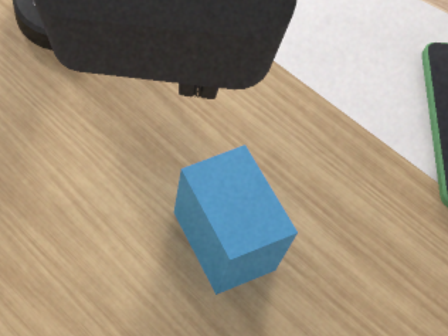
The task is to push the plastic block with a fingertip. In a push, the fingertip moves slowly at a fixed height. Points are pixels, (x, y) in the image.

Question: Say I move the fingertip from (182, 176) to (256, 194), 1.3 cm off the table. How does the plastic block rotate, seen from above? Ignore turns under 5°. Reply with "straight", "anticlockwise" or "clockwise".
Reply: clockwise
